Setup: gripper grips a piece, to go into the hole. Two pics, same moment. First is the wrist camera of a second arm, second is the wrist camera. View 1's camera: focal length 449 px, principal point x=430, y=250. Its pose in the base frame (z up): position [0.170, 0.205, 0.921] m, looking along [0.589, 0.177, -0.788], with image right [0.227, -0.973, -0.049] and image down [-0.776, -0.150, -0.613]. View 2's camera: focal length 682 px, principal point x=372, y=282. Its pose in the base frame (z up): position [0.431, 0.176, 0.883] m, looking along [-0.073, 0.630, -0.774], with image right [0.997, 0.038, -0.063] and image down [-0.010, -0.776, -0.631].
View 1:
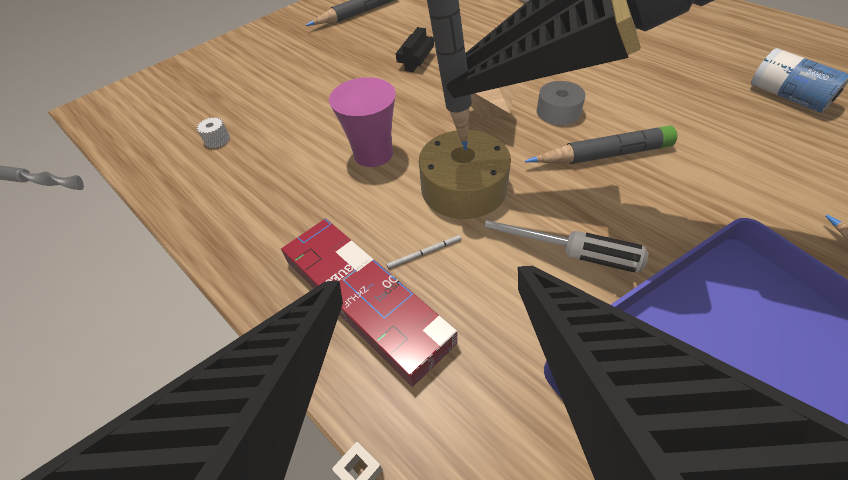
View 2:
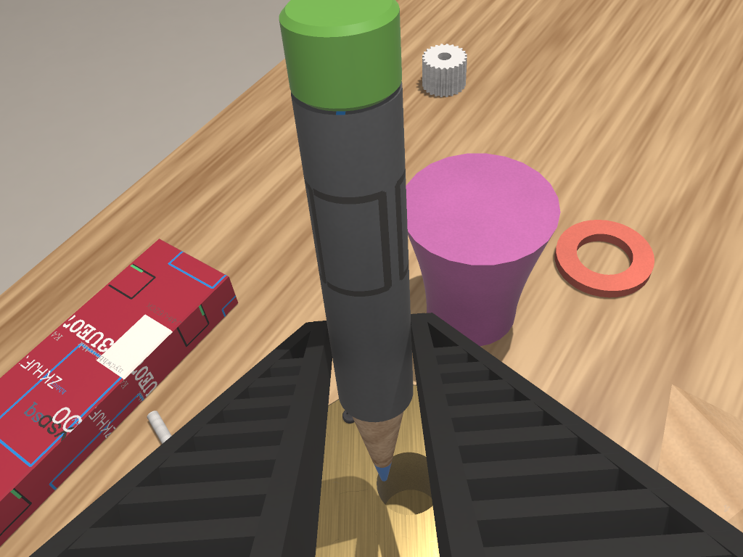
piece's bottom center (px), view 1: x=465, y=149
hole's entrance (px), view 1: x=462, y=154
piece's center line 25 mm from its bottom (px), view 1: x=461, y=120
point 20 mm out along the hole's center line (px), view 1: x=463, y=132
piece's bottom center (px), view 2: x=384, y=478
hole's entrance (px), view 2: x=409, y=482
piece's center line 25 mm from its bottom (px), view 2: x=378, y=422
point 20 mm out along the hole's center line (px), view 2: x=407, y=451
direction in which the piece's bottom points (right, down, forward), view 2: [0.06, 0.73, 0.68]
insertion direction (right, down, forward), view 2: [0.06, 0.63, 0.77]
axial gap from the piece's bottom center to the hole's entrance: 10.3 mm
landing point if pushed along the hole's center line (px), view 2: x=386, y=493
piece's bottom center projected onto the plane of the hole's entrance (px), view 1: x=465, y=160
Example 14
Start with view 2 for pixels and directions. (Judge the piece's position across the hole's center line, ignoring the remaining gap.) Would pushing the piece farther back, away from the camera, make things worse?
No
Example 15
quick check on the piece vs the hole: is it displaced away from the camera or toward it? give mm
toward the camera, 2.6 mm
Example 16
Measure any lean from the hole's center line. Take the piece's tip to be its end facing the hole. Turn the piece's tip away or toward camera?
away
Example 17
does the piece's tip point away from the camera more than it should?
no
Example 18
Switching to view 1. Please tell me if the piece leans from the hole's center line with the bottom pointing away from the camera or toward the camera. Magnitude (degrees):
toward, 1°
